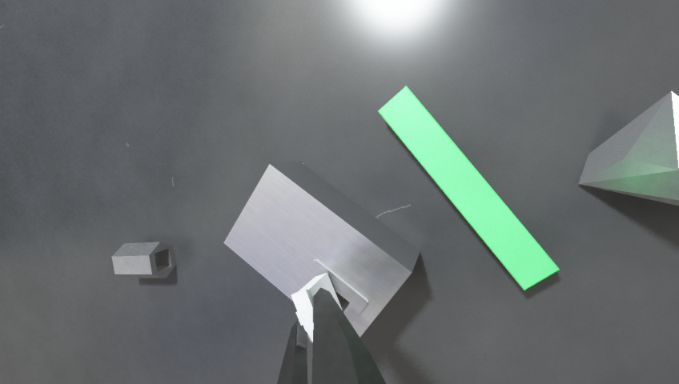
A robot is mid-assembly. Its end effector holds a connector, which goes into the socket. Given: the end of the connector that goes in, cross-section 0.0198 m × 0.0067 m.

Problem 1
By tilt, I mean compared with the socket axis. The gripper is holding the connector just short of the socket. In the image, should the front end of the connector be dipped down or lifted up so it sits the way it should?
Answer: up
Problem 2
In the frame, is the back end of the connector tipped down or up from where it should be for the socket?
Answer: up
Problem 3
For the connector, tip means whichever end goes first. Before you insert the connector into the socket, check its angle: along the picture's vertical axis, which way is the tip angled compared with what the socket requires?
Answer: Down
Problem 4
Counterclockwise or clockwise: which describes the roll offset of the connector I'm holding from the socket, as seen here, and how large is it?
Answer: Clockwise, 32°.
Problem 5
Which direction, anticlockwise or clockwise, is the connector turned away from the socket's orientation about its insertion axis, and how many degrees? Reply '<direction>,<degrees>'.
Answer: clockwise,32
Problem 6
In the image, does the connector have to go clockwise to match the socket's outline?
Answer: No.
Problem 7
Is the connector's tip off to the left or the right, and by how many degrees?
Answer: The left, 2°
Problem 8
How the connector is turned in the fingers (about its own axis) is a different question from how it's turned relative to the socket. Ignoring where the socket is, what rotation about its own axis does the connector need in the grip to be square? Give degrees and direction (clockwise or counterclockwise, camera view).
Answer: 32° counterclockwise
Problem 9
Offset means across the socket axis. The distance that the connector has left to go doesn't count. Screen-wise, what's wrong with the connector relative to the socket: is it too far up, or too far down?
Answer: It's too far up on the screen.
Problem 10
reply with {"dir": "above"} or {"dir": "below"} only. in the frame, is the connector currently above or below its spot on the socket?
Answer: {"dir": "above"}
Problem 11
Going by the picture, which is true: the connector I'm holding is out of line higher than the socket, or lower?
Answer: higher
